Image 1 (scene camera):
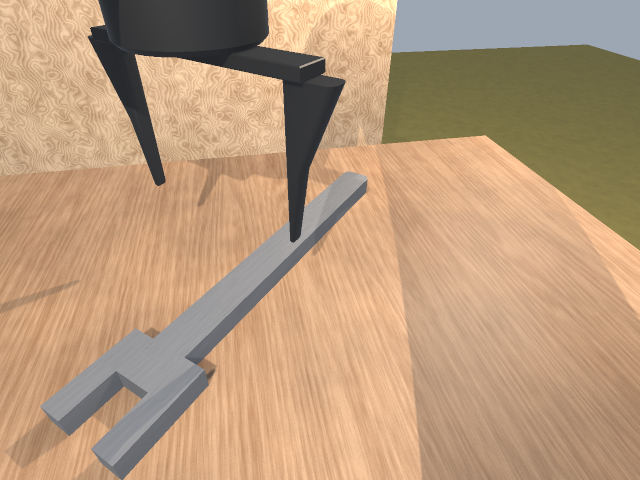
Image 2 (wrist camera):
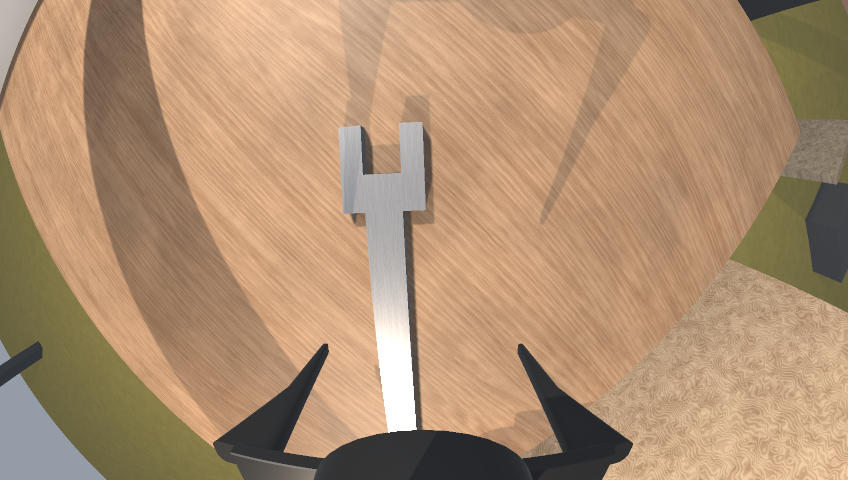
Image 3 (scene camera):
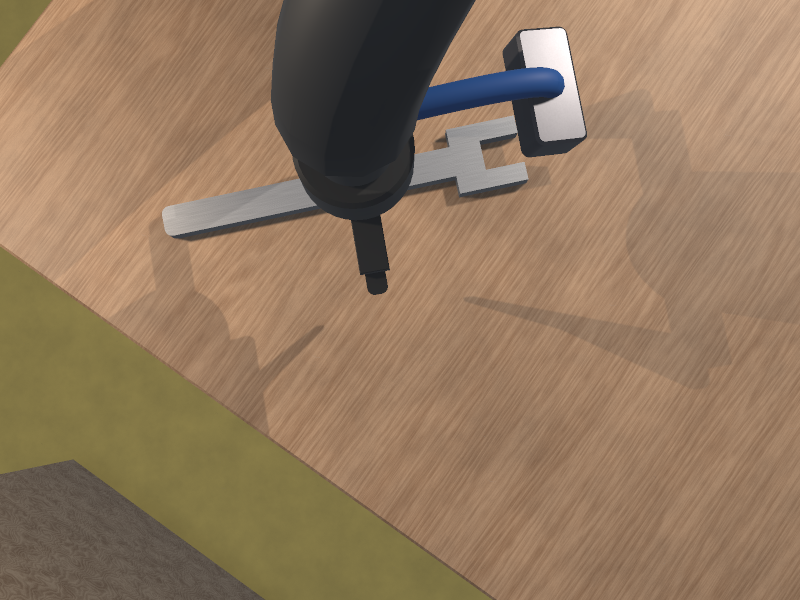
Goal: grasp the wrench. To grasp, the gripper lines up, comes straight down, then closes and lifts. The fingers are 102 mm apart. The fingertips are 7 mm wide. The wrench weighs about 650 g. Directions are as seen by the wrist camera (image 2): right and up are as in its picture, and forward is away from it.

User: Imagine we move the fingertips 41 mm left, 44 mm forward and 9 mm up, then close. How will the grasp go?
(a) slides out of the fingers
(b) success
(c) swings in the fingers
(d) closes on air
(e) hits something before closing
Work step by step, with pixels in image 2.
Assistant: Open fingertips: (288, 311) and (438, 315)
Their height above the table: 5 mm
Way in: clear.
The fingers overlap it by 8 mm from their tips.
Width at the pads: 21 mm
Once gripped, the pads press on it head-on.
Weight: about 650 g
Center of mass: (392, 316), 1 mm horizontally from the middle of where it's gripped
The pads can hold that.
Answer: b

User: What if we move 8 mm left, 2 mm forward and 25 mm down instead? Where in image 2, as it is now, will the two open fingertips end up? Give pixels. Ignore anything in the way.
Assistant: (318, 386) and (499, 389)

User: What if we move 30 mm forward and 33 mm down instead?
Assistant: (344, 381) and (502, 381)
